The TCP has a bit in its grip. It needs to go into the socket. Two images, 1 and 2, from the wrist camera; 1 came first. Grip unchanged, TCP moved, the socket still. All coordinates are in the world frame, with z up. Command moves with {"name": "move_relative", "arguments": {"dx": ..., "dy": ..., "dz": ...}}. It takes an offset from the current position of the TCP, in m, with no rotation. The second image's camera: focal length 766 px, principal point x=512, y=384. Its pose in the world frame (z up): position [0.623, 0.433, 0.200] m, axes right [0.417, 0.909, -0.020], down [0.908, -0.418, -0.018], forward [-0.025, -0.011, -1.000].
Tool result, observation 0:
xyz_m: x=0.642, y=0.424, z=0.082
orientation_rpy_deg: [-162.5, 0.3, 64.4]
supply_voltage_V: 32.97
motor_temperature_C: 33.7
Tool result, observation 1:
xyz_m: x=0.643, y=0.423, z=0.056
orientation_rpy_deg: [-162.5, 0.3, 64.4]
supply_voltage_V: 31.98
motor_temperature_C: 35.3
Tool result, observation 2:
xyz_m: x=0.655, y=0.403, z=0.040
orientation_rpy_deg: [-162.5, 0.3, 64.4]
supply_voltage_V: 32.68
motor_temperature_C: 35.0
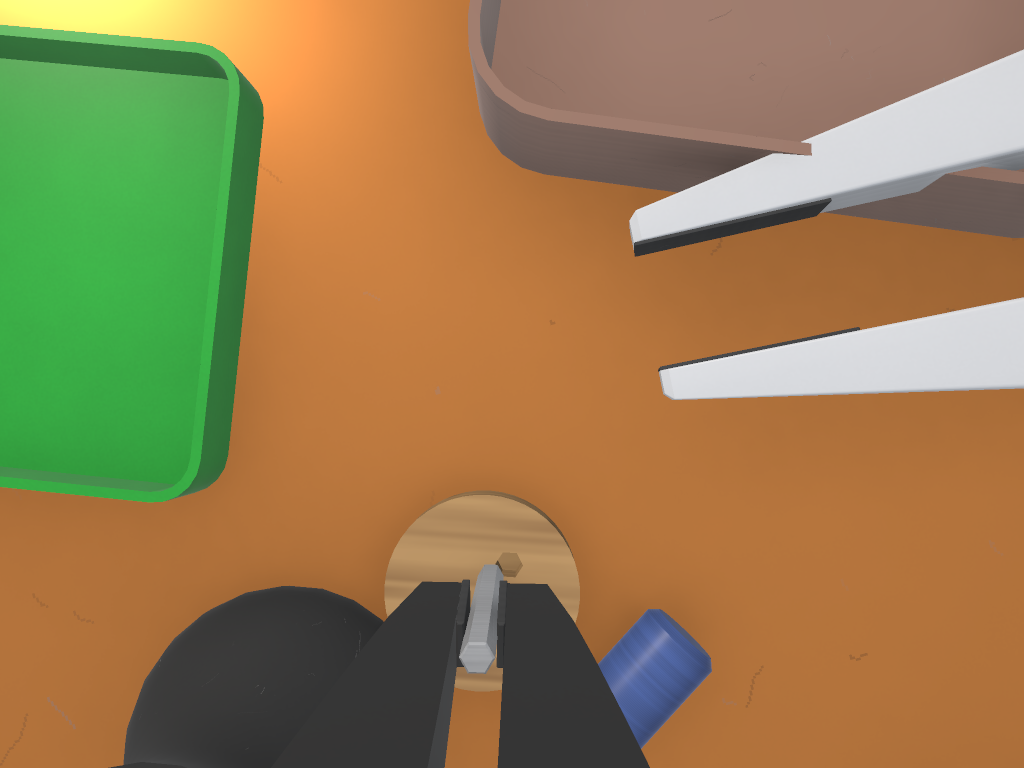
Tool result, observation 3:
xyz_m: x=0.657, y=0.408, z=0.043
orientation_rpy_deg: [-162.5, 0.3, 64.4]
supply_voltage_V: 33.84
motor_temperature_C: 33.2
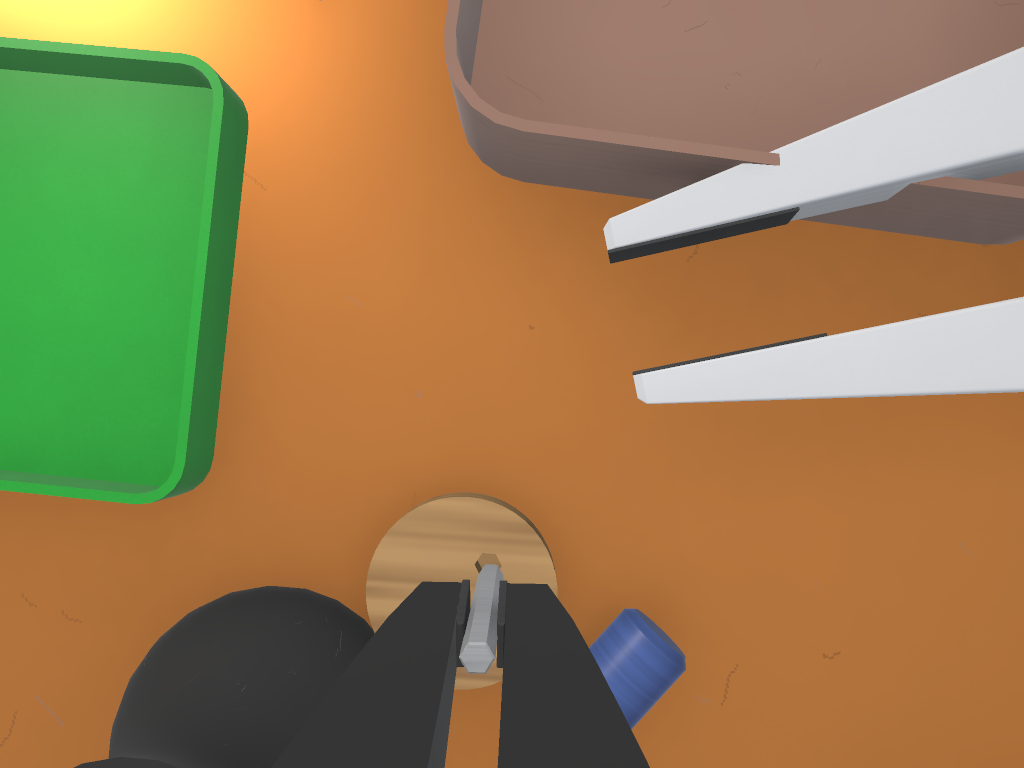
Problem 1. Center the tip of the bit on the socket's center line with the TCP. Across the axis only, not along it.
{"name": "move_relative", "arguments": {"dx": -0.002, "dy": 0.000, "dz": 0.000}}

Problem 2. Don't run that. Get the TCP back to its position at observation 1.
{"name": "move_relative", "arguments": {"dx": -0.014, "dy": 0.015, "dz": 0.013}}
